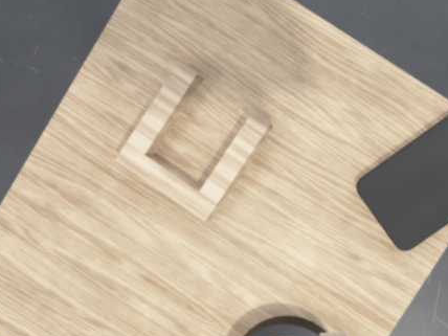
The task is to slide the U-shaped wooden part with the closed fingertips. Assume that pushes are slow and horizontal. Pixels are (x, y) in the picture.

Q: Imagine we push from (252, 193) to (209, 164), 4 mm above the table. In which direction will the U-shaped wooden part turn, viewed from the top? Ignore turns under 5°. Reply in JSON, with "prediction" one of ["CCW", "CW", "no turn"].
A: {"prediction": "no turn"}
